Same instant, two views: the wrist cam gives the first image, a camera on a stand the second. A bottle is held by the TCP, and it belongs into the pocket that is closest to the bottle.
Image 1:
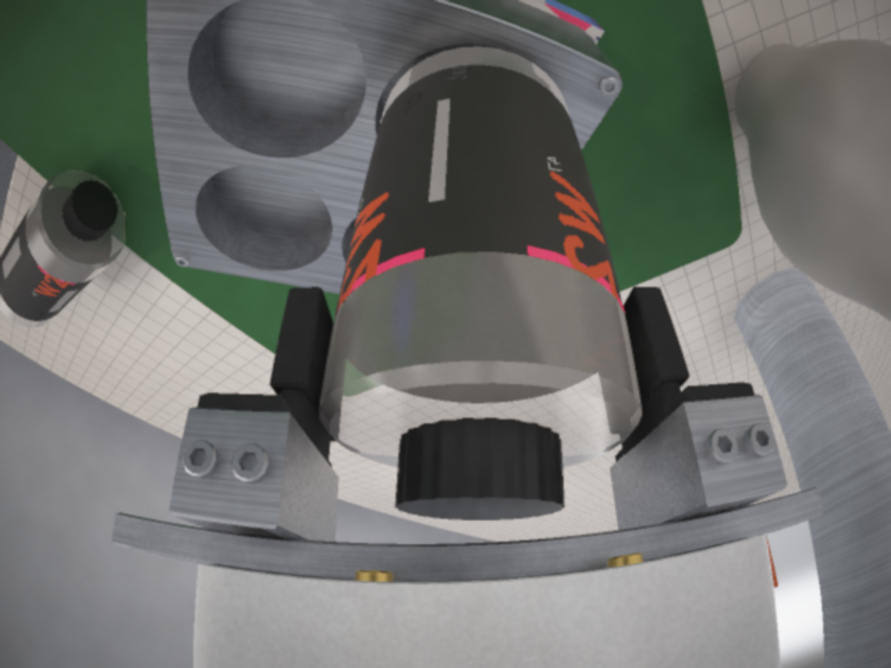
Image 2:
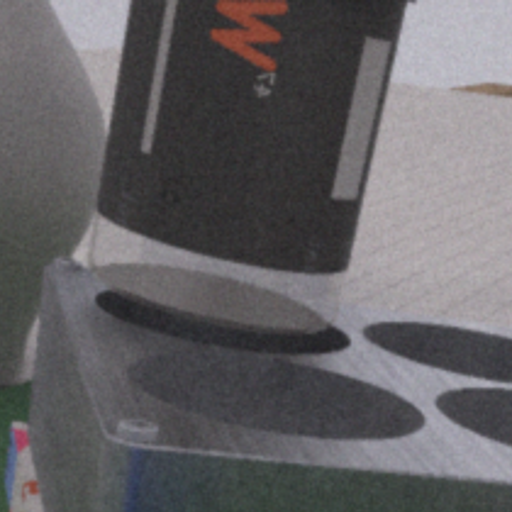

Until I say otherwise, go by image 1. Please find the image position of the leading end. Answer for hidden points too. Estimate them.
(476, 127)
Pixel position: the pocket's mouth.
(466, 127)
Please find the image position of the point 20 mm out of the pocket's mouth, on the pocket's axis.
(470, 162)
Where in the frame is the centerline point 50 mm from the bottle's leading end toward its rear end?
(478, 244)
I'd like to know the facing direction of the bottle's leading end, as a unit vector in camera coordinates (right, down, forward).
[0.03, -0.86, 0.51]
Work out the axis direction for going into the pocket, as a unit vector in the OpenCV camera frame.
[-0.01, -0.84, 0.54]
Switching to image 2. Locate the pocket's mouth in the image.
(225, 319)
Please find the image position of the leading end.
(212, 297)
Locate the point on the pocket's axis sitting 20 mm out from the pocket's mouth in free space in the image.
(237, 232)
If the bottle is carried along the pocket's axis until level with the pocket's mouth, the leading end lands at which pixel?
(210, 315)
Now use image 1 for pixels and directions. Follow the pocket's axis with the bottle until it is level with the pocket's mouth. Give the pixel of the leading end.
(475, 121)
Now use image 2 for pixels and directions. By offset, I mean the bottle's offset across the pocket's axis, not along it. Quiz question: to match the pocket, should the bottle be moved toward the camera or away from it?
Toward it
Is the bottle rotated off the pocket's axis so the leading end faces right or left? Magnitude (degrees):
left, 3 degrees
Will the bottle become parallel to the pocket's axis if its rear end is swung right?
no
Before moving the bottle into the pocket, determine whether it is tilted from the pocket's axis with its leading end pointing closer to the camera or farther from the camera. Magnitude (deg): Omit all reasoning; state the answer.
farther, 1 degree
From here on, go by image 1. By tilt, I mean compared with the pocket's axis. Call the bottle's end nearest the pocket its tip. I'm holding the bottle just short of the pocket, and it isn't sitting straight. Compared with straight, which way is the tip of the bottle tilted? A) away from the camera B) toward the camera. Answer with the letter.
B
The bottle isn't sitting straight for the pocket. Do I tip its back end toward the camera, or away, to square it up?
Toward
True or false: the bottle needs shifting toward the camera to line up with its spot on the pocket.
False
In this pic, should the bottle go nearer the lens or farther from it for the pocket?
Farther
